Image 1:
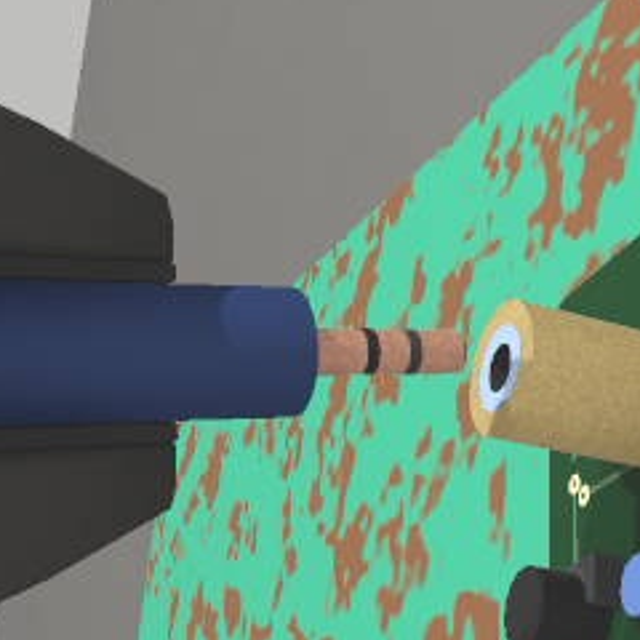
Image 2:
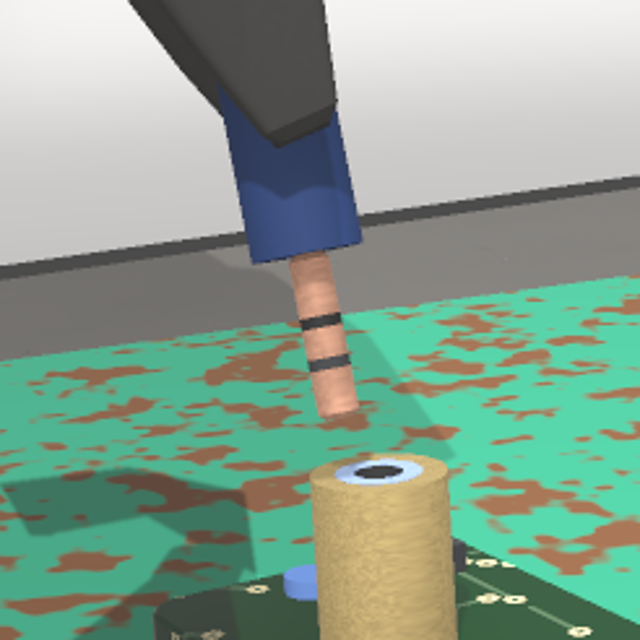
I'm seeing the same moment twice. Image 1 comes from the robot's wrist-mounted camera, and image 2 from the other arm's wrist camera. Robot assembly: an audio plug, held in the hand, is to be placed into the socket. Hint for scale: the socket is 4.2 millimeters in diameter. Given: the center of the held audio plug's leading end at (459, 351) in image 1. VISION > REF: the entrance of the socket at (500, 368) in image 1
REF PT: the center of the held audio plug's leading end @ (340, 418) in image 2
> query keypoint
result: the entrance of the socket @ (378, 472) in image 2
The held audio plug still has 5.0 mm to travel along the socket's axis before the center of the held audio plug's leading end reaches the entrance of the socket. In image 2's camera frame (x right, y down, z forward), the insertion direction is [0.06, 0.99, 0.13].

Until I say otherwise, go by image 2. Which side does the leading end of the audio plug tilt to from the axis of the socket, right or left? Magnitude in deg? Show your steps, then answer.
Leading end at (340, 418)
20 mm back along its center line: (293, 183)
If it were straight, that would be at (325, 181)
The difference has a component of 32.3 px left
At about 12.01 px/mm, that's 32.3 / 12.01 = 2.7 mm
Its back end leans asin(2.7 / 20) = 8° that way, so its leading end points right
Answer: 8 degrees right
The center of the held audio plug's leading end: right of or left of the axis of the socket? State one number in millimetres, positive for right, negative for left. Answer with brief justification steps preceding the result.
Leading end at (340, 418), socket at (378, 472)
Gap along the axis ≈ 5.0 mm
Pushed straight in, it lands at (343, 476)
Its miss has a component of 35.3 px left
Scale that way ≈ 11.91 px/mm
Offset = 35.3 / 11.91 = 3.0 mm
Answer: -3.0
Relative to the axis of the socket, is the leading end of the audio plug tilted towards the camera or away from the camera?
towards
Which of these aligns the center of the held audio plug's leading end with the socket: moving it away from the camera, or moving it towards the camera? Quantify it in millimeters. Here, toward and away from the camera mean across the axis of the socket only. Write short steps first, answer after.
Image 2: leading end at (340, 418), socket at (378, 472)
Image 1: leading end at (459, 351), socket at (500, 368)
Let g be the gap along the axis, d the offset away from image 2's camera, and s the offset to the right in image 2
s ≈ -3.0 mm
In image 2 it looks 4.7 mm out along the axis: 0.96 g + 0.27 d = 4.7
In image 1 it looks -0.6 mm across the axis (down is positive): 1.0 d = -0.6
Solving: g = 5.1 mm, d = -0.6 mm
Answer: 0.6 mm away
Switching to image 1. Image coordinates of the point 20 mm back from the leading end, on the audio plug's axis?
(210, 352)
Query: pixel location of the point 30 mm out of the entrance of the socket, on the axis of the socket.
(126, 284)
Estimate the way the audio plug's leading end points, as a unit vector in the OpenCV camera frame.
[0.80, -0.02, 0.61]
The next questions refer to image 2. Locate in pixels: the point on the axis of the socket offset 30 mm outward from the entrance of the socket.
(357, 118)
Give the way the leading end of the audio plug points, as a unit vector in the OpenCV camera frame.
[0.20, 0.98, -0.07]
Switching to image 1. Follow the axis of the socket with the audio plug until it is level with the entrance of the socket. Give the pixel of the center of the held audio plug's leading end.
(516, 364)
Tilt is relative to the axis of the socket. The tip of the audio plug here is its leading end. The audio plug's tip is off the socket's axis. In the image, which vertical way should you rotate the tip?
Down
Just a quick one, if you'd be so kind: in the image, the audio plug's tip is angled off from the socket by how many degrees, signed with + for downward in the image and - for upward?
-11°
